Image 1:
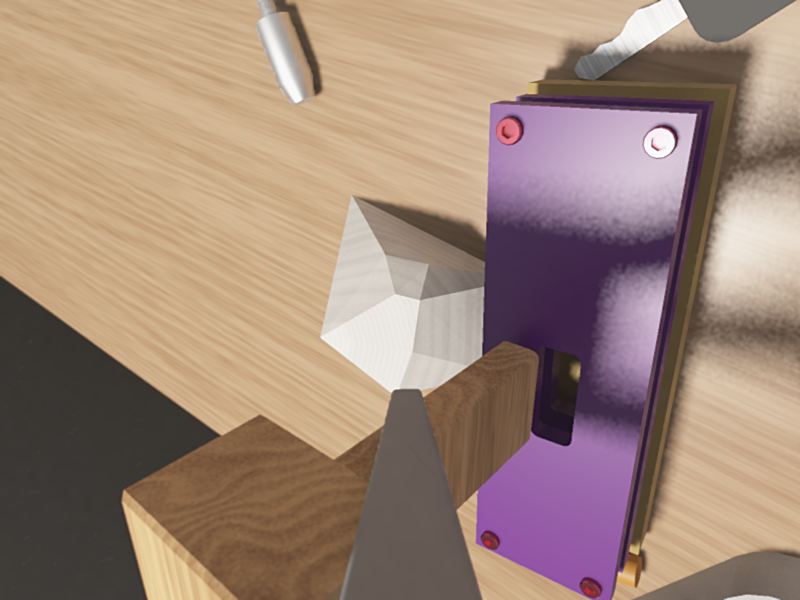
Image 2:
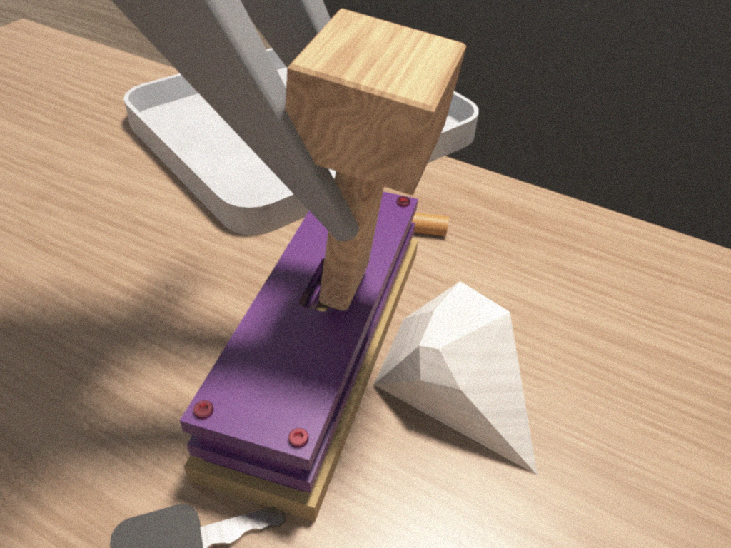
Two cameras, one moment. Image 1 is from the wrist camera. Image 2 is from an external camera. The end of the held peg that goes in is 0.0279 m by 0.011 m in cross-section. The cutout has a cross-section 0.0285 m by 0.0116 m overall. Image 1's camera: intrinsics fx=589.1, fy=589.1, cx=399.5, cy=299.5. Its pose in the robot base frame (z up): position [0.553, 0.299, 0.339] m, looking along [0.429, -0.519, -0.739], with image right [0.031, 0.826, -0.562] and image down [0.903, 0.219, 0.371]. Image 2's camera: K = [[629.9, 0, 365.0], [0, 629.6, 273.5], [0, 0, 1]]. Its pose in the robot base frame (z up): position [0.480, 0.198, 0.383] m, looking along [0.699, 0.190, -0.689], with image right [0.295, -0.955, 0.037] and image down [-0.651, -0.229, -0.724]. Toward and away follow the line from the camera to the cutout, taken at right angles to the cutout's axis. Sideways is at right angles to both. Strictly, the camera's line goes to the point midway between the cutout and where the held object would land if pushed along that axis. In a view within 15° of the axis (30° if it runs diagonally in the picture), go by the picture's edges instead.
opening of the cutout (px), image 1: [554, 397]
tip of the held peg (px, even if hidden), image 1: [517, 390]
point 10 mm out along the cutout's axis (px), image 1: [539, 417]
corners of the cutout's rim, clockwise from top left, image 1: [536, 344], [581, 356], [570, 449], [529, 434]
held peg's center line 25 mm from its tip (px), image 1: [462, 436]
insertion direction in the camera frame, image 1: [0.56, -0.37, 0.74]
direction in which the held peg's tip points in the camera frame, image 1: [0.65, -0.32, 0.69]
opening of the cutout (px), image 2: [324, 283]
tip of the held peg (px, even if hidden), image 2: [344, 283]
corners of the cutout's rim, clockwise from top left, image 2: [323, 256], [350, 262], [326, 312], [297, 304]
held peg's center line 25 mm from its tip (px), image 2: [352, 235]
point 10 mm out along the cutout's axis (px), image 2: [324, 264]
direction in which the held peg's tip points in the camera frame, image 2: [-0.14, 0.68, 0.72]
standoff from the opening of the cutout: 4 mm
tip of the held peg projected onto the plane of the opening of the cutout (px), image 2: [344, 291]
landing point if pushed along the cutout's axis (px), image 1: [524, 383]

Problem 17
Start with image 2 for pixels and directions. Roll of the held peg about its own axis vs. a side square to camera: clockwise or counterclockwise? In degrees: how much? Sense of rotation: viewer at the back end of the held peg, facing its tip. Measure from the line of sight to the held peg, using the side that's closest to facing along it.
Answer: 13° clockwise

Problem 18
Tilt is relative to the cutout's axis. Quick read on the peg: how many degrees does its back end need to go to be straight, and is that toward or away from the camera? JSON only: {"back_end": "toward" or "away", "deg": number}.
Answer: {"back_end": "away", "deg": 3}

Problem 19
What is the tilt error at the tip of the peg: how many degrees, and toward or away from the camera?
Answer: 3° away from the camera

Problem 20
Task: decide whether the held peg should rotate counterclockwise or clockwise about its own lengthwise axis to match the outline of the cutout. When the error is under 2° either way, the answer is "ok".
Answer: ok

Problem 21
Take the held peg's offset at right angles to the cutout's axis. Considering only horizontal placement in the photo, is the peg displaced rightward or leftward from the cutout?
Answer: It's displaced rightward.

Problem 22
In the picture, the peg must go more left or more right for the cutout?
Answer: More left

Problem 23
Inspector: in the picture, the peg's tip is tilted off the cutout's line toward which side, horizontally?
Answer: Left

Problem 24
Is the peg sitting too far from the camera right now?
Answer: No

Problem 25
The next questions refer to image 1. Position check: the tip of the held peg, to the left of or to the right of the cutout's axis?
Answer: left

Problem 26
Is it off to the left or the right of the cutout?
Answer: left
